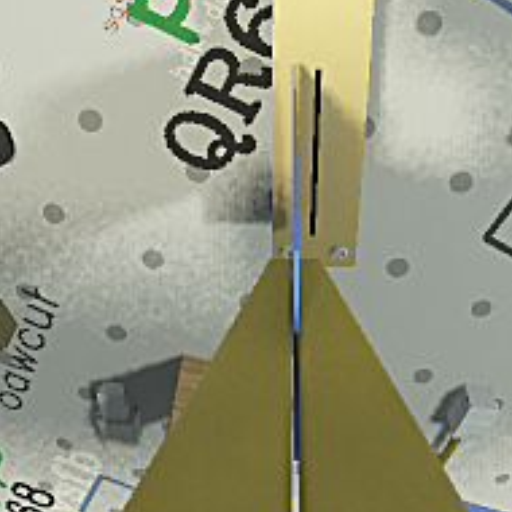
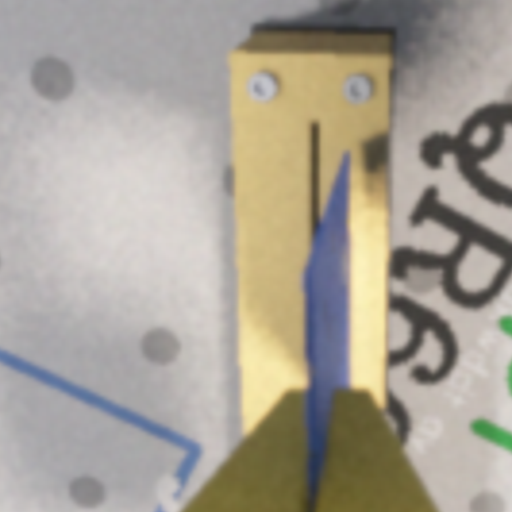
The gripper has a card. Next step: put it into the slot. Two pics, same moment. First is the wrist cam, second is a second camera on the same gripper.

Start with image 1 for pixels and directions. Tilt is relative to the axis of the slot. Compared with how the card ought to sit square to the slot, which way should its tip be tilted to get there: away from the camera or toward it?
Away from the camera
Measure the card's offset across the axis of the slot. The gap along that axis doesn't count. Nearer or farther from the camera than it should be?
nearer
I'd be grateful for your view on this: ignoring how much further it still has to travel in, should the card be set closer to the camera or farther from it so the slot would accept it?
farther
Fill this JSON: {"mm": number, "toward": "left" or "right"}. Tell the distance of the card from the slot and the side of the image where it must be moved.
{"mm": 6, "toward": "right"}
